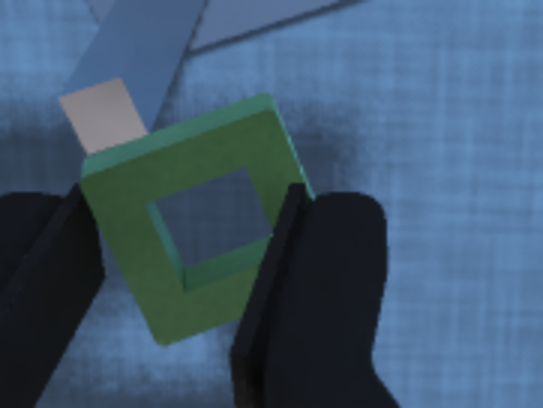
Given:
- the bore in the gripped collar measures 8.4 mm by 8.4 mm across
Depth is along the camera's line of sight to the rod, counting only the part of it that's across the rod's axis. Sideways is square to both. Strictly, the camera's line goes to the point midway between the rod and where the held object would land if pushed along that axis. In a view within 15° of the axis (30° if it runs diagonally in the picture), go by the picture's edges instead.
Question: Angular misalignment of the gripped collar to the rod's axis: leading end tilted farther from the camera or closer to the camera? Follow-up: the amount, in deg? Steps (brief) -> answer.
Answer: Leading end at x=213, y=208
10 mm back along its center line: x=217, y=256
If it were straight, that would be at x=196, y=268
The difference has a component of 17.7 px closer to the camera
At about 11.27 px/mm, that's 17.7 / 11.27 = 1.6 mm
Its tail end leans asin(1.6 / 10) = 9° that way, so its leading end points farther from the camera
=> Farther, 9 degrees
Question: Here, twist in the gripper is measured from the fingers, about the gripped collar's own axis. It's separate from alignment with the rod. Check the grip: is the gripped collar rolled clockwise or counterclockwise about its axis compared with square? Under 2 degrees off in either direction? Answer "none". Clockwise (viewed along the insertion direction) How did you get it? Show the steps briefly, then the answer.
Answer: Across its leading end, its midline runs from x=120, y=242 to x=304, y=173
Square in the fingers, that would run from x=113, y=217 to x=310, y=199
So it's rolled about 17° counterclockwise
=> Counterclockwise
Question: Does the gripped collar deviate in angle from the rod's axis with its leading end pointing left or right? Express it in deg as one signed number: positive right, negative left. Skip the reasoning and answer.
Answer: -6
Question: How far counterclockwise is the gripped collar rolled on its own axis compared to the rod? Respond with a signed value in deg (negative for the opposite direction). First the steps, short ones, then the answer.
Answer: Across its leading end, its midline runs from x=120, y=242 to x=304, y=173
Matched to the rod, that would run from x=121, y=244 to x=304, y=171
So it's rolled about 1° clockwise
=> -1
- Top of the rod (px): x=103, y=116
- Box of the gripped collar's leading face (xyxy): [80, 88, 337, 322]
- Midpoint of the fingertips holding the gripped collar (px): x=196, y=229
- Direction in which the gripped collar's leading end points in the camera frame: [-0.24, -0.35, 0.91]
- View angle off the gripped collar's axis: 22 degrees
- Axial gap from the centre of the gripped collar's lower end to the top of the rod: 17.2 mm
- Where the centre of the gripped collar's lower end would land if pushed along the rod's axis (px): x=238, y=123
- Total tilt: 11 degrees
